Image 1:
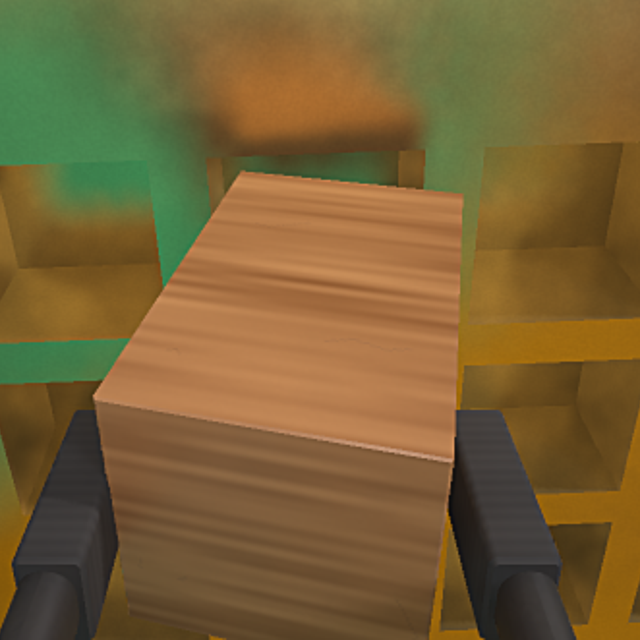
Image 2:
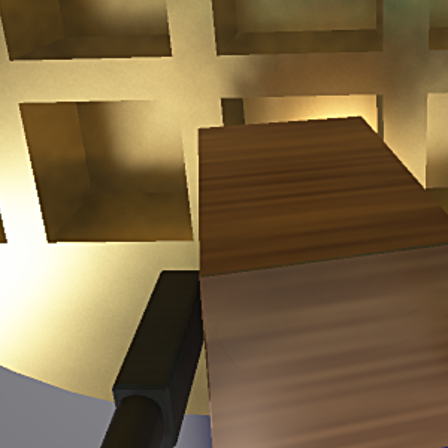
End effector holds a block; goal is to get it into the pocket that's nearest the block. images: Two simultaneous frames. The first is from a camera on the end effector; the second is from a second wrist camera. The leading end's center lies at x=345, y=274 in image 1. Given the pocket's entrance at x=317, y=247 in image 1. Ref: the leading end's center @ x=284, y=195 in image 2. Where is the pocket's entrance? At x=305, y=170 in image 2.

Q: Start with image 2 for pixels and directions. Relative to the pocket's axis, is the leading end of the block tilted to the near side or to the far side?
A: far side
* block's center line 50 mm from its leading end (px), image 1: x=284, y=489

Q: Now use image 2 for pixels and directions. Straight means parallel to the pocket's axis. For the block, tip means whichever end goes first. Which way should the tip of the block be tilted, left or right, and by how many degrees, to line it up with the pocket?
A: Right, 14 degrees

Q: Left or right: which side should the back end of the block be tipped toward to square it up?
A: Left
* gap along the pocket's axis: 11.8 mm

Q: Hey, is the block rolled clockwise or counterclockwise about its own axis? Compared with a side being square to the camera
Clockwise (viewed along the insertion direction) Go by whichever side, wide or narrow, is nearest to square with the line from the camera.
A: clockwise
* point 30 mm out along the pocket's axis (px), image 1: x=327, y=341

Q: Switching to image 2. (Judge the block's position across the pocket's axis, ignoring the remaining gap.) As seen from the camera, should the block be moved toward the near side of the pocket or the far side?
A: near

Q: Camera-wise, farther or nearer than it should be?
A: Farther
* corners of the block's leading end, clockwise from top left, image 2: x=198, y=127, x=361, y=115, x=358, y=254, x=208, y=274
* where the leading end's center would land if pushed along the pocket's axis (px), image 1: x=340, y=242
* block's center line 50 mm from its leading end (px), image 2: x=328, y=330

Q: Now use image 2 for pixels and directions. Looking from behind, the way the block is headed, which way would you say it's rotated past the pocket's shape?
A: Clockwise.

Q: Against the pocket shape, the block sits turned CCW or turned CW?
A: CW
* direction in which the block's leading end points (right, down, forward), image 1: [0.22, -0.44, 0.87]
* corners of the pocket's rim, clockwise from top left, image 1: x=205, y=157, x=425, y=149, x=416, y=327, x=222, y=334
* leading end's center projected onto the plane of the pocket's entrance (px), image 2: x=288, y=175
